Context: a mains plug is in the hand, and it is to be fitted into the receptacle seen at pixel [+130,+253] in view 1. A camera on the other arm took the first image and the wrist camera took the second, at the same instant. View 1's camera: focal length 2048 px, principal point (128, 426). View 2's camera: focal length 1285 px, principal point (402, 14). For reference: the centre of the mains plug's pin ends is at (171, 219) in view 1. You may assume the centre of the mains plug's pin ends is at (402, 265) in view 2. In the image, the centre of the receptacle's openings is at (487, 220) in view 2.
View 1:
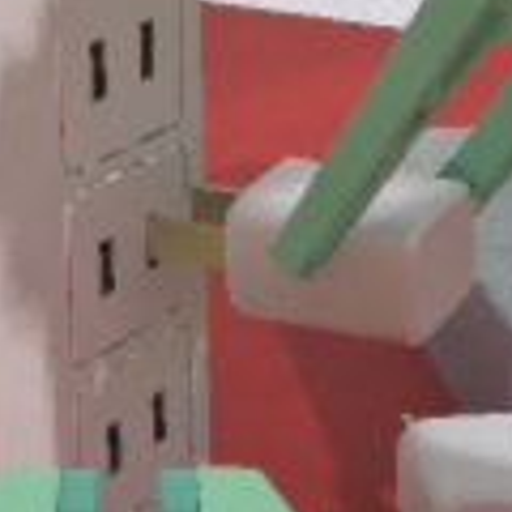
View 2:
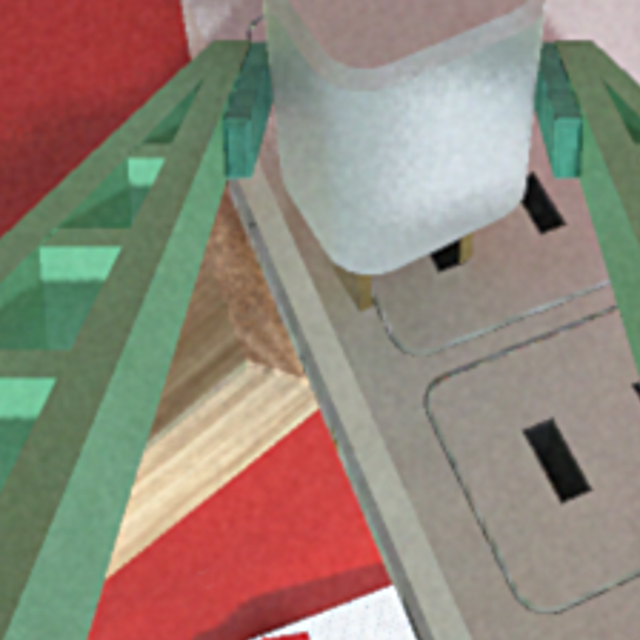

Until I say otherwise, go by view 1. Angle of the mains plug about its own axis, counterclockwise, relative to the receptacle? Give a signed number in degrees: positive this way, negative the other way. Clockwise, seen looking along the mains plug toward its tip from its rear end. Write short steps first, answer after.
Across its tip, its midline runs from (169, 200) to (173, 239)
Matched to the receptacle, that would run from (170, 199) to (171, 240)
So it's rolled about 6° counterclockwise
So: +6
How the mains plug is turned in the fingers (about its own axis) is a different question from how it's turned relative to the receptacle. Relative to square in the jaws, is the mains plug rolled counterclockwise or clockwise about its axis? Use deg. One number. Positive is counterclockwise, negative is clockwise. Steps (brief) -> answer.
Across its tip, its midline runs from (169, 200) to (173, 239)
Square in the fingers, that would run from (175, 199) to (167, 240)
So it's rolled about 30° counterclockwise
So: +30
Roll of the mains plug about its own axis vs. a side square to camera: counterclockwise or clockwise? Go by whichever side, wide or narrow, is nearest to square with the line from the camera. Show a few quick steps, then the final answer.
Across its tip, its midline runs from (169, 200) to (173, 239)
Square to the camera, that would run from (174, 199) to (168, 240)
So it's rolled about 28° counterclockwise
So: counterclockwise
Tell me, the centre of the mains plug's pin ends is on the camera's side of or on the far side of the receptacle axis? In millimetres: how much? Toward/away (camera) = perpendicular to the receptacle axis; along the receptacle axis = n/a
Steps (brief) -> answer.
View 1: tip at (171, 219), receptacle at (130, 253)
View 2: tip at (402, 265), receptacle at (487, 220)
Let g be the gap along the axis, d the offset away from view 1's camera, and s the offset downward in view 1
s ≈ -5.9 mm
In view 1 it looks 5.2 mm out along the axis: 0.86 g + 0.51 d + 0.01 s = 5.2
In view 2 it looks -9.0 mm across the axis (right is positive): -0.99 d - 0.14 s = -9.0
Solving: g = 0.2 mm, d = 9.9 mm
So: far side, 9.9 mm
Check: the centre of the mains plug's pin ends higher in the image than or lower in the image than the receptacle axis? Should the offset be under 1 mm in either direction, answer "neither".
higher
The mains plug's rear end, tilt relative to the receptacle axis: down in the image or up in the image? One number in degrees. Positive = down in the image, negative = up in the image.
0
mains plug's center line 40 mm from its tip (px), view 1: (417, 260)
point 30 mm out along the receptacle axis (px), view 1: (314, 285)
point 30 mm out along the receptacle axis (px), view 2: (502, 41)
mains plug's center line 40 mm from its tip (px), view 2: (402, 14)
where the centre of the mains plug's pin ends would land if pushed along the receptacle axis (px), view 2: (402, 266)
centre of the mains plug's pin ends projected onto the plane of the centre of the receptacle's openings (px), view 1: (170, 219)
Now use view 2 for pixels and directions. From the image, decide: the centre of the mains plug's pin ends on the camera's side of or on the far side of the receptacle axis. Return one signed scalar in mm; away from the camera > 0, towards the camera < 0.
-6.7
